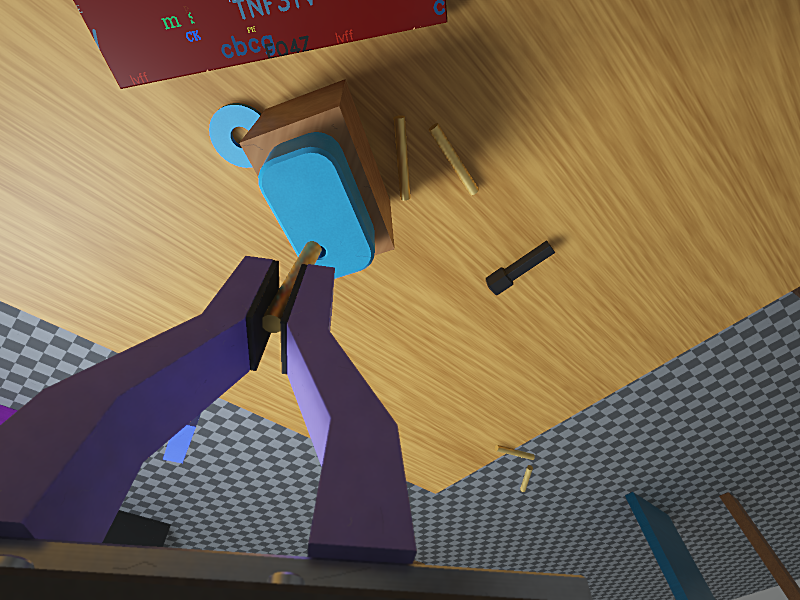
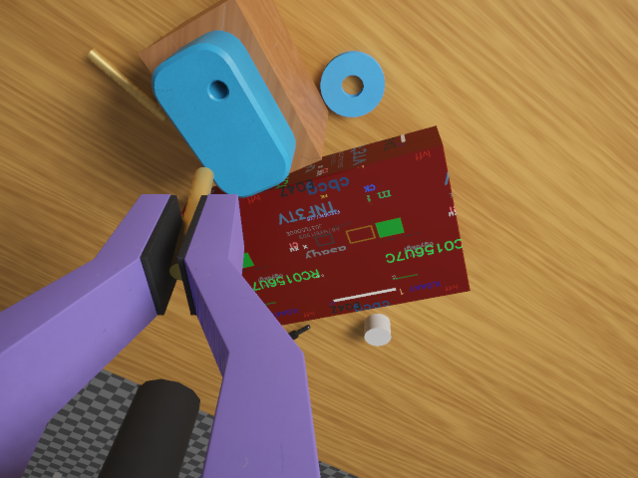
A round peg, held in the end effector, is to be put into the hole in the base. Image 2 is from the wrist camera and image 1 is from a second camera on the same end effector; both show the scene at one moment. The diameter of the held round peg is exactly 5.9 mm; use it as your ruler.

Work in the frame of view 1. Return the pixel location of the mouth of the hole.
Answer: (318, 252)

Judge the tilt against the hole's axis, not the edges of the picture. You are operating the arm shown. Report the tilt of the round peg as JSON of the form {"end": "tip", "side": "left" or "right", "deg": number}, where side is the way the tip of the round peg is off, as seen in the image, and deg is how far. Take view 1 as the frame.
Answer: {"end": "tip", "side": "right", "deg": 8.2}

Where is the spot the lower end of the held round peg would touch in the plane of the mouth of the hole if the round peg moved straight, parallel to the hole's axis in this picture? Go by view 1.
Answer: (320, 214)

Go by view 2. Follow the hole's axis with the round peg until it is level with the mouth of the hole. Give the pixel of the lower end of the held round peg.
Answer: (224, 139)

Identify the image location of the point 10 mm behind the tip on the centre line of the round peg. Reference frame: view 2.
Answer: (200, 192)

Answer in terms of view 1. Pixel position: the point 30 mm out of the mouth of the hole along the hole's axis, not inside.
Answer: (310, 294)

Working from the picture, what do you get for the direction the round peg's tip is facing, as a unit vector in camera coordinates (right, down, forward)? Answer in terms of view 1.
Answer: [0.06, -0.55, 0.83]

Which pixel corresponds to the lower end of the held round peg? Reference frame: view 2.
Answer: (204, 175)

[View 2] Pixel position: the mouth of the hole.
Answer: (218, 90)

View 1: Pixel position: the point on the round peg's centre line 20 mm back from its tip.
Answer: (297, 277)

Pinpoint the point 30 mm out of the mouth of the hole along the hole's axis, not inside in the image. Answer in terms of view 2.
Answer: (192, 124)

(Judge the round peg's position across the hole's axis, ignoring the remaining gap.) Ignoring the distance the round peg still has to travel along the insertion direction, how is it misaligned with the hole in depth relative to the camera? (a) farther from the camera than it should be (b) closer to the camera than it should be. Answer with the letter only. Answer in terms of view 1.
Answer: b

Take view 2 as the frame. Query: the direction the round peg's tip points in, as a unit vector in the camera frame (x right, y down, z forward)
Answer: [-0.07, -0.64, 0.76]

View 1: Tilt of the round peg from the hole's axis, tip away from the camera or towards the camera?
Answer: away

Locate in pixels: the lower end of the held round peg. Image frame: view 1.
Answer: (313, 248)

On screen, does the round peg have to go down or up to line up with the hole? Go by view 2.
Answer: Up

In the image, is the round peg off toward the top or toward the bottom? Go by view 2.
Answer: Bottom
